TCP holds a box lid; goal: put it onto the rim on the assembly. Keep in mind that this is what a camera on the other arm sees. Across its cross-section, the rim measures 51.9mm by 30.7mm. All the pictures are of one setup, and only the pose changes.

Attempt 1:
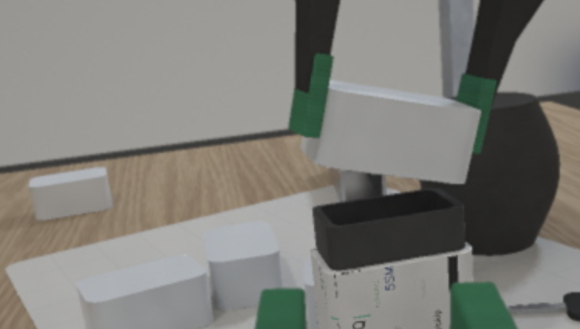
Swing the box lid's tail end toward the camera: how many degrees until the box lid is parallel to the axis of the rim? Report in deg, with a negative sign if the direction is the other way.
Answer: 4
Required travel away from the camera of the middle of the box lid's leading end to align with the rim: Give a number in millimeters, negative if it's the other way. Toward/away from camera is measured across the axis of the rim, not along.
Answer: -2.4
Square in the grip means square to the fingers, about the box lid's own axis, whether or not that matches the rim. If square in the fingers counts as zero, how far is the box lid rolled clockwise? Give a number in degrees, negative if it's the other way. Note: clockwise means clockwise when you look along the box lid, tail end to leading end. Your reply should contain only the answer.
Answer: 12
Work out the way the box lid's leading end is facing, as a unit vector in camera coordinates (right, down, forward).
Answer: [-0.17, 0.95, 0.27]

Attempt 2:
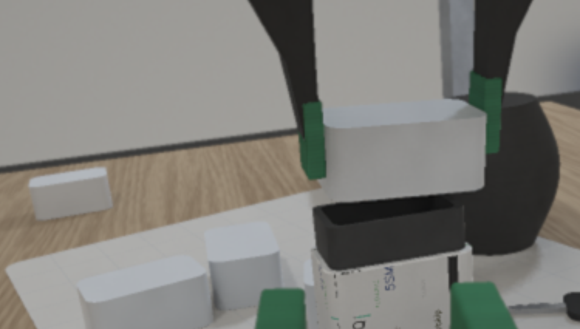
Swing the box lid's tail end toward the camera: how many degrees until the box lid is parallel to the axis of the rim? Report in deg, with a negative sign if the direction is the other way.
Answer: -2
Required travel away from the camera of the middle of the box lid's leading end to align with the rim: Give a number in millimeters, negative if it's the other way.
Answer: -2.8
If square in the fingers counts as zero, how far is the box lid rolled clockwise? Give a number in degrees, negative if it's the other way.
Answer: 3
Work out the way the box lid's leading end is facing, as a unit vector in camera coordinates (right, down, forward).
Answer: [0.04, 0.94, 0.35]

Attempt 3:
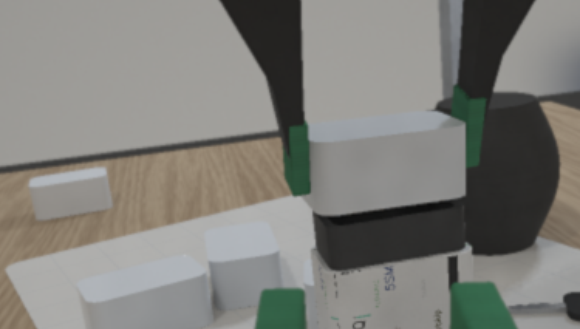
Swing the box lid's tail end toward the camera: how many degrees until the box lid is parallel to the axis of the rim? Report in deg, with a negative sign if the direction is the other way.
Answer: 0
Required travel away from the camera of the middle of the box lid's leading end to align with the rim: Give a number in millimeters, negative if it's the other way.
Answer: -3.6
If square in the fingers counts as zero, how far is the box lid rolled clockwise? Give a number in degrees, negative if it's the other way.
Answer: 0
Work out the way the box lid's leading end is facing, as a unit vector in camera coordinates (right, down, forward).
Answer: [0.07, 0.94, 0.32]

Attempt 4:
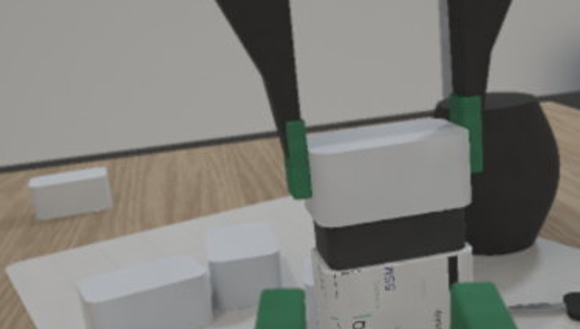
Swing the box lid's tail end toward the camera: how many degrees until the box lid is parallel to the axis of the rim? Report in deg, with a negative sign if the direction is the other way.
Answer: 0
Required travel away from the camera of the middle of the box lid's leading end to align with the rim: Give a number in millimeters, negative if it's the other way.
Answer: 0.0
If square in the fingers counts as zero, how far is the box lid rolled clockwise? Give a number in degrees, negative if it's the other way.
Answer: 0
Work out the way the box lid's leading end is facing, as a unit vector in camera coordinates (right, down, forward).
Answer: [0.10, 0.94, 0.31]

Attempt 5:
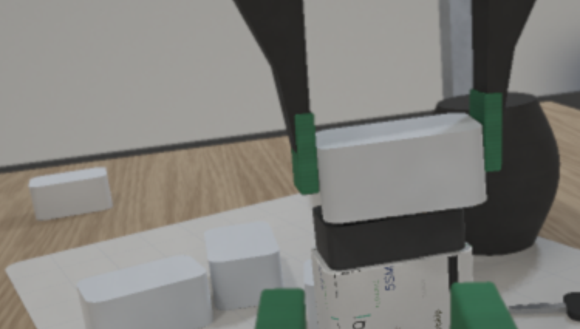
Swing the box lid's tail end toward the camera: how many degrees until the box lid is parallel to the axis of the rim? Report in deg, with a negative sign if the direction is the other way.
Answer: 1
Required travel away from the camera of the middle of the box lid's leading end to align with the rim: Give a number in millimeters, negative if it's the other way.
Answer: 5.4
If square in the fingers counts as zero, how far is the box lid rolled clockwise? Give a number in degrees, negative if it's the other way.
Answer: 11
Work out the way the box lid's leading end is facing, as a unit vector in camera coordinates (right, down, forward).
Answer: [0.13, 0.95, 0.30]

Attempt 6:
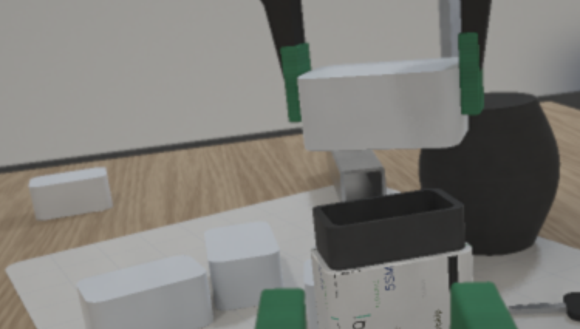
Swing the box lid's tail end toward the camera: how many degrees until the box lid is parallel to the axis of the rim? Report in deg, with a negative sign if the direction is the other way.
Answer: 0
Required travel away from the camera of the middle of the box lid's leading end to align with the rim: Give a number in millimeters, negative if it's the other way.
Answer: -9.1
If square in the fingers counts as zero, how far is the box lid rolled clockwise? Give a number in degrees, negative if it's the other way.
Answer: 0
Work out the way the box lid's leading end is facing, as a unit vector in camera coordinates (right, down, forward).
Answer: [0.10, 0.94, 0.31]
